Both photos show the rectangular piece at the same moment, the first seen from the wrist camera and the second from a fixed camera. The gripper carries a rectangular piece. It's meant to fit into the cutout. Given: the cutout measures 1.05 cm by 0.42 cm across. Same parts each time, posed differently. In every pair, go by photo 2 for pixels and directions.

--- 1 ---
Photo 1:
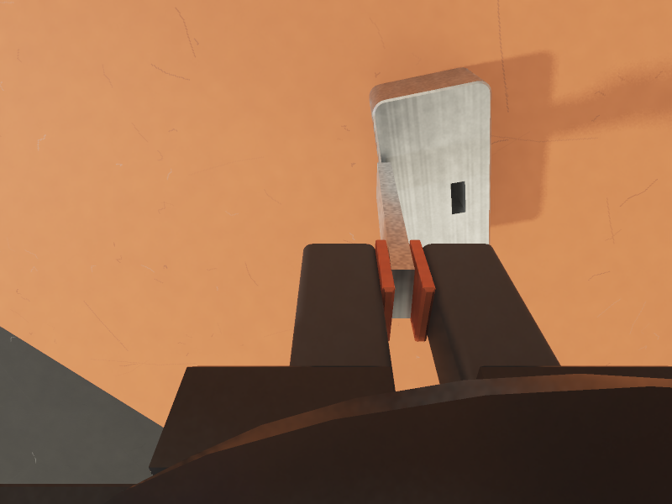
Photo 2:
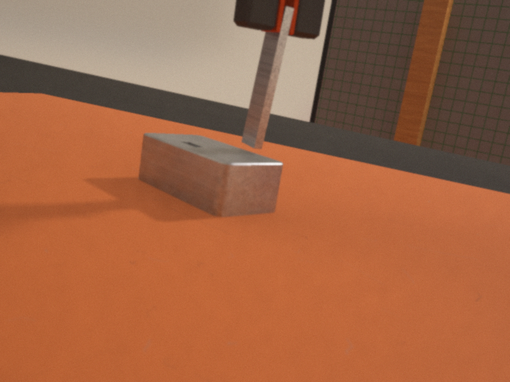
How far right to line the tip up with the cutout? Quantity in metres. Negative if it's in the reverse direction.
-0.0237

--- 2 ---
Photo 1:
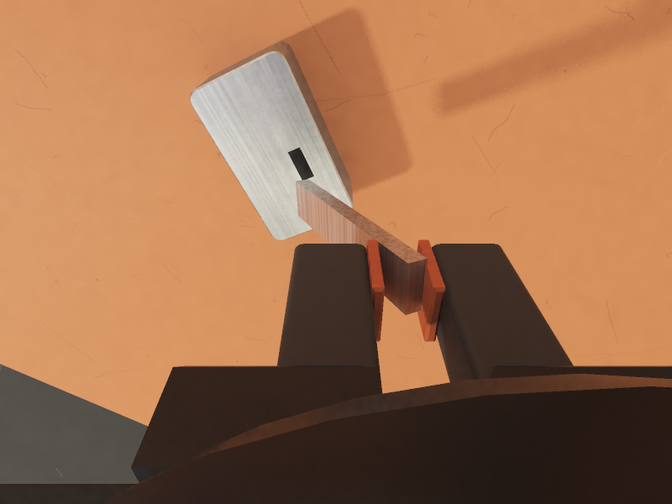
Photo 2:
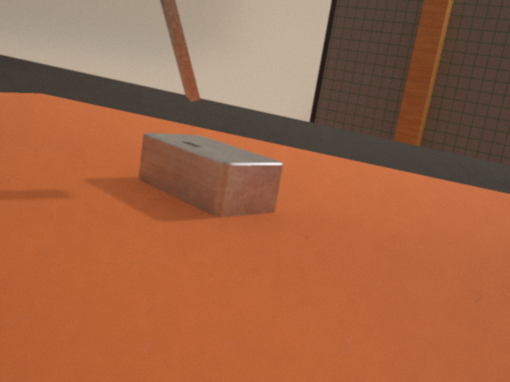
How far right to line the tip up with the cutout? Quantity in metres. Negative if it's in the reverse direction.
0.0023

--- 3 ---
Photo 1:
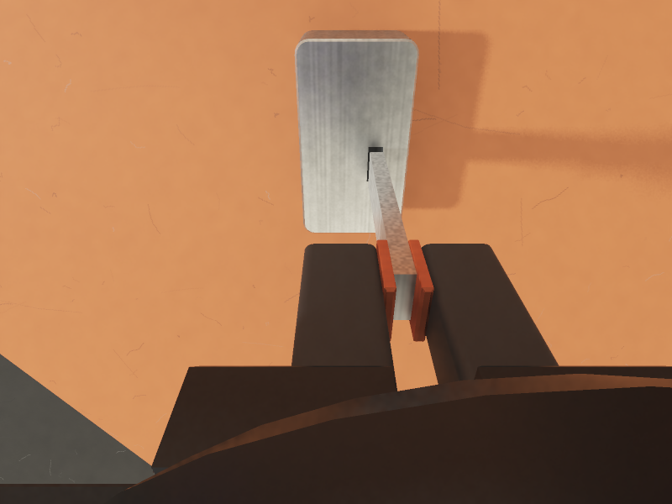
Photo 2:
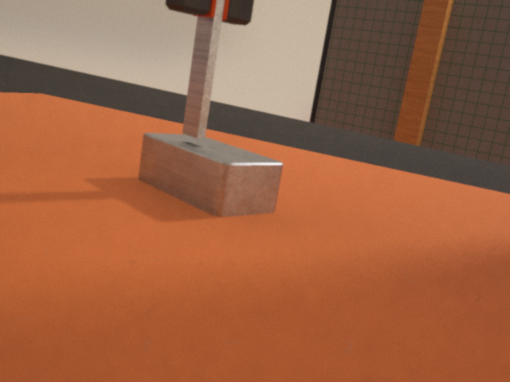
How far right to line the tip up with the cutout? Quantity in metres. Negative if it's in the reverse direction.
0.0000
